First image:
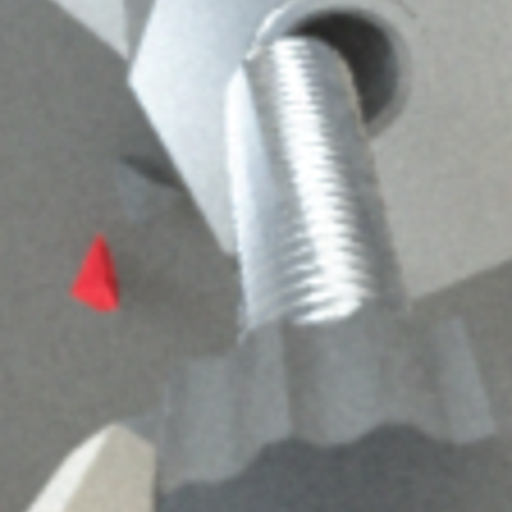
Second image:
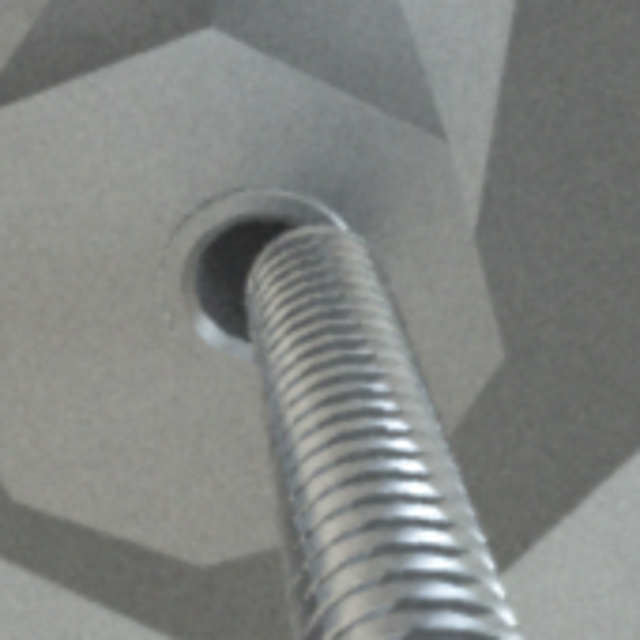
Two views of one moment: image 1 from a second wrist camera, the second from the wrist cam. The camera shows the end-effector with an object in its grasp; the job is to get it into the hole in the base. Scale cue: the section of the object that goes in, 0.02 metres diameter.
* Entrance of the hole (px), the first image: (338, 80)
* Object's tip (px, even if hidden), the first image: (292, 95)
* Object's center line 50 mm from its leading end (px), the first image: (314, 248)
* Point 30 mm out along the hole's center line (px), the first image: (370, 169)
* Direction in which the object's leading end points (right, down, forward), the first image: [-0.08, -0.58, 0.81]
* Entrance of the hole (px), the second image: (263, 290)
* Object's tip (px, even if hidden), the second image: (315, 287)
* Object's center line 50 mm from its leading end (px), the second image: (372, 512)
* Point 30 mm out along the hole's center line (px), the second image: (259, 401)
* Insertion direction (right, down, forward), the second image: [0.02, -0.61, 0.79]
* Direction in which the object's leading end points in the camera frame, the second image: [-0.07, -0.60, 0.79]
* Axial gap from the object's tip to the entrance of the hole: 7.9 mm
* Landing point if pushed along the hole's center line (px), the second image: (314, 262)
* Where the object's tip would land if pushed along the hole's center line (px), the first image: (286, 73)
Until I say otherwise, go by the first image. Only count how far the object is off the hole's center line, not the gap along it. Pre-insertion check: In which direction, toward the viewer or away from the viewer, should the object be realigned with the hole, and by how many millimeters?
Away from the viewer, 4.1 mm
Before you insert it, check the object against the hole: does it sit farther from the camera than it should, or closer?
Closer
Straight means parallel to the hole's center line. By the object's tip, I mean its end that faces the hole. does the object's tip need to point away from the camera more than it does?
no
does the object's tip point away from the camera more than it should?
yes
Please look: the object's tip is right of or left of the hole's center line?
Left
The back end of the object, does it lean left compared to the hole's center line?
Yes
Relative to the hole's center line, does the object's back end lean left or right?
Left
